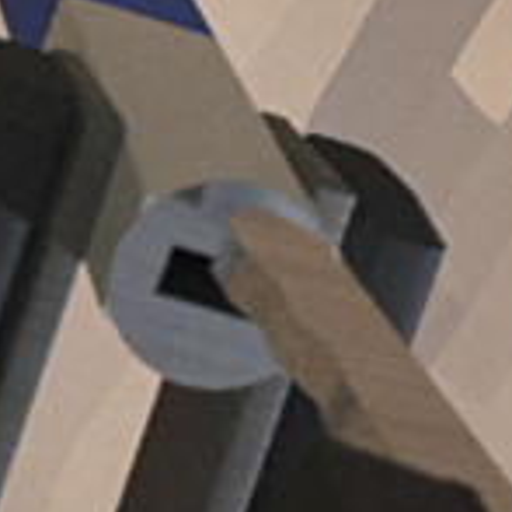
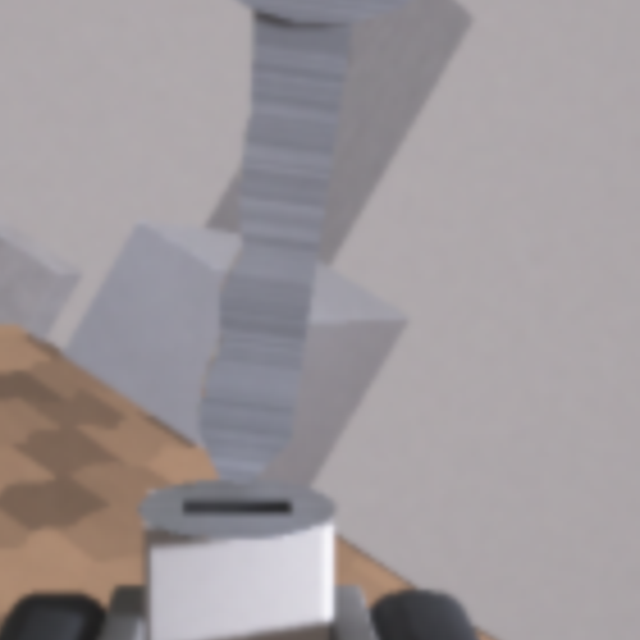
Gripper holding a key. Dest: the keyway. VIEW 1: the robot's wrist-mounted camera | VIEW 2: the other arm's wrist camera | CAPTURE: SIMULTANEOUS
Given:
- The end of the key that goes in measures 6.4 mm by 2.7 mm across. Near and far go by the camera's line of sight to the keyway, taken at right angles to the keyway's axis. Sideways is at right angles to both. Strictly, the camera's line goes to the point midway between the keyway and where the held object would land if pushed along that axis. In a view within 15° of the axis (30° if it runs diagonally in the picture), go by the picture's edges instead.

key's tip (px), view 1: (246, 228)
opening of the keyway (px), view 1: (220, 285)
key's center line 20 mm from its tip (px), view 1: (401, 447)
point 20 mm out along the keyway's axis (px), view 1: (314, 494)
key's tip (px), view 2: (233, 475)
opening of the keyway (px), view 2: (237, 508)
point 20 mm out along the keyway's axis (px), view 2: (237, 189)
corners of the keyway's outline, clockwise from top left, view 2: (183, 500), (290, 500), (292, 515), (182, 515)
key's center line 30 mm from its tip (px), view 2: (300, 13)
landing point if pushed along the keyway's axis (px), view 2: (233, 489)
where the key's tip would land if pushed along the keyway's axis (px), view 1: (242, 220)
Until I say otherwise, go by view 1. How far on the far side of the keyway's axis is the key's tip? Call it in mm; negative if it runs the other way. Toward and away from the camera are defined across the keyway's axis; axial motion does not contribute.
-3.0
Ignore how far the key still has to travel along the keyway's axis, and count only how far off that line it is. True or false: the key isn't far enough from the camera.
True
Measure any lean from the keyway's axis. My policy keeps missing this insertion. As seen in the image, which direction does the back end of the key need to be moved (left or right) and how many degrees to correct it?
Left, 6 degrees
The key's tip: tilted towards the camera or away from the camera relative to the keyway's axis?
towards
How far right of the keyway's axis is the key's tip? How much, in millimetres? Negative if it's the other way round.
2.6
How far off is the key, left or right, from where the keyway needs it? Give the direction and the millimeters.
2.6 mm right
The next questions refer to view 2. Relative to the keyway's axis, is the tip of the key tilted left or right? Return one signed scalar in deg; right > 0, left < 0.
-8
